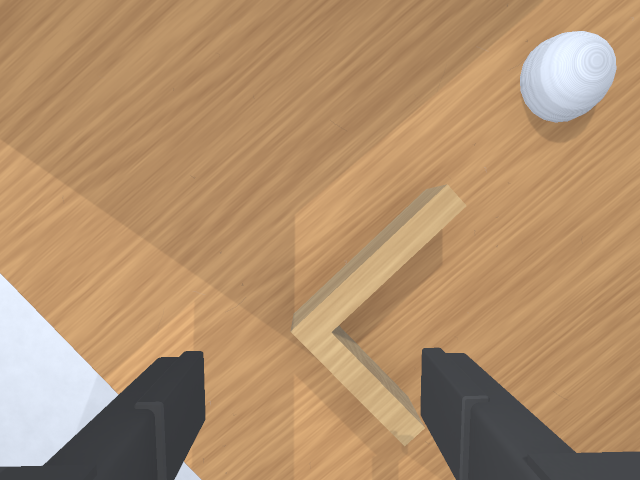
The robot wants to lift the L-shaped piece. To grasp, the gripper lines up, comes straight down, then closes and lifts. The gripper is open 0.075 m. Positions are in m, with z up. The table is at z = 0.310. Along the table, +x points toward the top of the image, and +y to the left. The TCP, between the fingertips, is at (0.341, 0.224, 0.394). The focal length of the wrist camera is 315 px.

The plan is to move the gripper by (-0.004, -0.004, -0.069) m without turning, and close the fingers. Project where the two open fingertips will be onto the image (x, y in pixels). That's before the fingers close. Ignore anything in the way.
(253, 327) and (385, 325)

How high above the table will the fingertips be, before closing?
0.015 m

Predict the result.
It's held firmly, and lifts cleanly.

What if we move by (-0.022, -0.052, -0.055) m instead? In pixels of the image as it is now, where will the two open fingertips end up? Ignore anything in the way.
(341, 368) and (480, 366)

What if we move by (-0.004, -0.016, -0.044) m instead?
(269, 343) and (421, 341)
